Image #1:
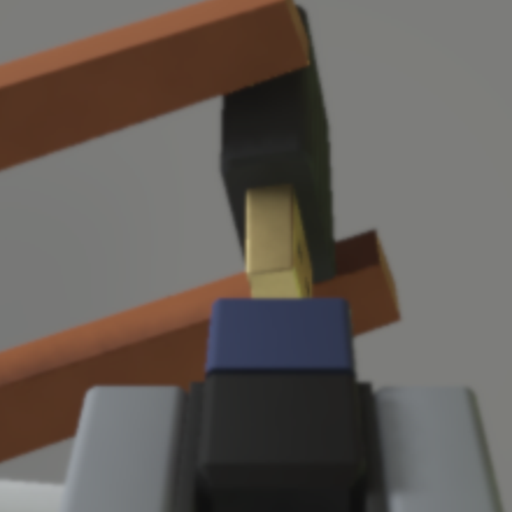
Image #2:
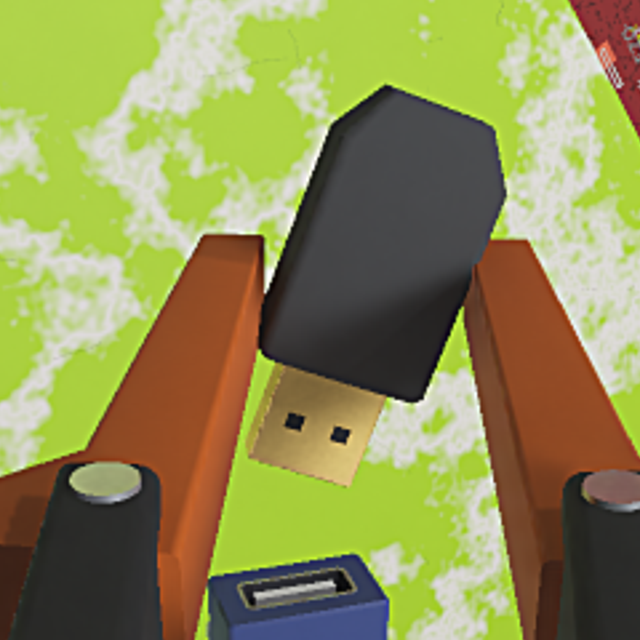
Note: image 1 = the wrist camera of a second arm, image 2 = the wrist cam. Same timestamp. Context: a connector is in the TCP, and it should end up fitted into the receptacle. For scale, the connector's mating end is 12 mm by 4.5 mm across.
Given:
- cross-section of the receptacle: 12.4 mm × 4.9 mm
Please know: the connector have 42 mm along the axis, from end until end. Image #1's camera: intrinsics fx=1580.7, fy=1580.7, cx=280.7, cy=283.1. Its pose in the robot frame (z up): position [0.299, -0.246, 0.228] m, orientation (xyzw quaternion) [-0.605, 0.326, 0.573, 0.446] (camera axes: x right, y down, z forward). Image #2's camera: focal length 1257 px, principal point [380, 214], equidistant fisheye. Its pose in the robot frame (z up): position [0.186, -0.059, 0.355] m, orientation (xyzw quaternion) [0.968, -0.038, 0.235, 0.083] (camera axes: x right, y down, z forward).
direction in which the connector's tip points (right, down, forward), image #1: [0.01, 0.71, -0.70]
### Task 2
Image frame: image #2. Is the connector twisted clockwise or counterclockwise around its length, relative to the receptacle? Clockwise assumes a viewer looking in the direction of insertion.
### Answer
clockwise
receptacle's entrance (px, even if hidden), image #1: [281, 397]
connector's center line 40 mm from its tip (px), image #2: [431, 126]
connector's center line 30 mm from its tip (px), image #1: [278, 114]
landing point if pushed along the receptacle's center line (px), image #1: [281, 395]
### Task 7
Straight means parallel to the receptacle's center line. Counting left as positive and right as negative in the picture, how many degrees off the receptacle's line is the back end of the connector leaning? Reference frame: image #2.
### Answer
-21°
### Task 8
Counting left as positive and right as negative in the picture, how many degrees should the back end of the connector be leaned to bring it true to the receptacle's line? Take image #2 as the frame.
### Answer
21°
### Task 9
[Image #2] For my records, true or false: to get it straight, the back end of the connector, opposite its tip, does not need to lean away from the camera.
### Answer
True
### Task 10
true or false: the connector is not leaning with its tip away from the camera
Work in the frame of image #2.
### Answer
true
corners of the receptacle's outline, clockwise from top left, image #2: [239, 585], [340, 569], [354, 590], [250, 607]
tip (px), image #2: [296, 466]
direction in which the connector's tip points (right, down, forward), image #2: [-0.36, 0.92, 0.15]
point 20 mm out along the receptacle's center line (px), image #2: [295, 434]
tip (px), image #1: [281, 315]
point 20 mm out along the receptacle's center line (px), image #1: [281, 299]
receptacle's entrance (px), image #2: [296, 588]
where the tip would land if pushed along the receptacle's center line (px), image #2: [298, 587]
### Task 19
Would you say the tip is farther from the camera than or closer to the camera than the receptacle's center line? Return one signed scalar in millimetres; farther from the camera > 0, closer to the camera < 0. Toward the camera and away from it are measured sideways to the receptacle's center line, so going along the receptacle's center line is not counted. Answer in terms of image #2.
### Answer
0.1
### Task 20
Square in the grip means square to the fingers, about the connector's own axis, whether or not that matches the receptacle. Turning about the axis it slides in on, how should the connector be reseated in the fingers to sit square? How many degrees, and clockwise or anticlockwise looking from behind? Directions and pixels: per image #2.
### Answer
11 degrees clockwise
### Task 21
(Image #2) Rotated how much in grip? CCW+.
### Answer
+11°
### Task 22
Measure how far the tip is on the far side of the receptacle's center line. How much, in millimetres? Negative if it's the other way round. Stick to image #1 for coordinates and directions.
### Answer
-0.2
